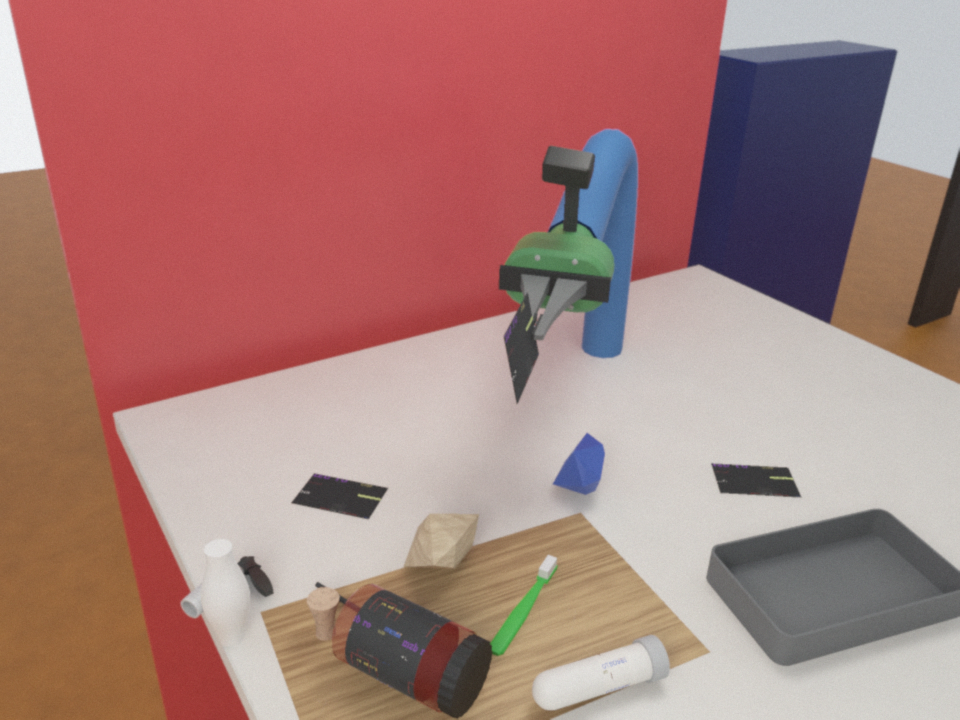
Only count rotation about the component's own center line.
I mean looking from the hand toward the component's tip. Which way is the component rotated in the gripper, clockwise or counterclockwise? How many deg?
Clockwise, 13 degrees

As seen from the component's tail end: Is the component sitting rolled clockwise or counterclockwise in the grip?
Clockwise
